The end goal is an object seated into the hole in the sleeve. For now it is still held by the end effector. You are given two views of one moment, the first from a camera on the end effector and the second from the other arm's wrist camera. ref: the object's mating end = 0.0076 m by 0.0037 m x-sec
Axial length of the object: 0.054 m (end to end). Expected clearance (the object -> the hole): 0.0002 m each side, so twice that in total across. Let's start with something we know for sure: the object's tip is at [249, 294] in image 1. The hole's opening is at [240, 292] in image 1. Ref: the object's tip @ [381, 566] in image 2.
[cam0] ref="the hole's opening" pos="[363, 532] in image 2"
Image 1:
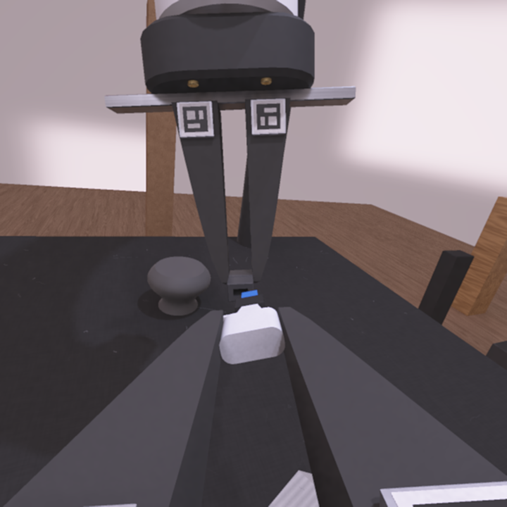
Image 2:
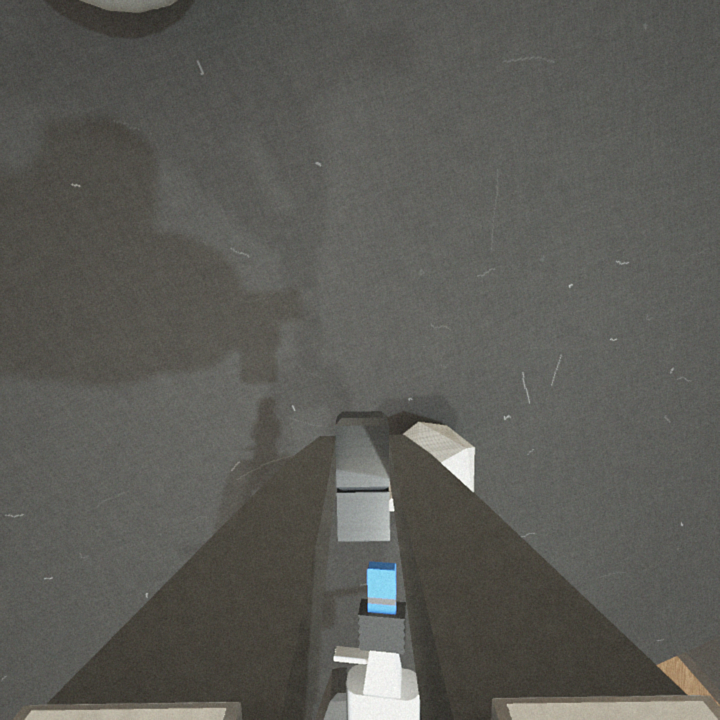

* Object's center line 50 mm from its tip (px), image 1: [252, 339]

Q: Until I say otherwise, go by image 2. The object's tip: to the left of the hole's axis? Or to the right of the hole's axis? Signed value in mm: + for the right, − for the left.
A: 4.9

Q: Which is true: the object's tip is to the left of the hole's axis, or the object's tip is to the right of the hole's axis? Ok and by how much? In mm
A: Right, 4.9 mm

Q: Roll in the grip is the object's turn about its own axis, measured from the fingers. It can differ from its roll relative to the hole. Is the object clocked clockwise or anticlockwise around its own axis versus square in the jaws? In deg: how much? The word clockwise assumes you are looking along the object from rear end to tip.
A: Anticlockwise, 8.1 deg
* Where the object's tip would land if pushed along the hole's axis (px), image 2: [381, 534]
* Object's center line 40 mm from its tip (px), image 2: [383, 693]

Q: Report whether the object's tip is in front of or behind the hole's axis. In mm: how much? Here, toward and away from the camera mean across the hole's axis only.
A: In front, 1.3 mm
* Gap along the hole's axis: 9.3 mm

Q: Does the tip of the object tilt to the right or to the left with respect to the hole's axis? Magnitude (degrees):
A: 0.0 deg
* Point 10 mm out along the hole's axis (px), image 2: [364, 565]
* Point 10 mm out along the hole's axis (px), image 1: [240, 298]
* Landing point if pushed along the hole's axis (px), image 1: [249, 289]

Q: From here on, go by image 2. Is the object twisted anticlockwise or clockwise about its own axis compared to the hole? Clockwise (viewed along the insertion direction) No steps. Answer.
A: Anticlockwise
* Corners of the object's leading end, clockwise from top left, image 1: [241, 292], [256, 289], [258, 296], [243, 299]
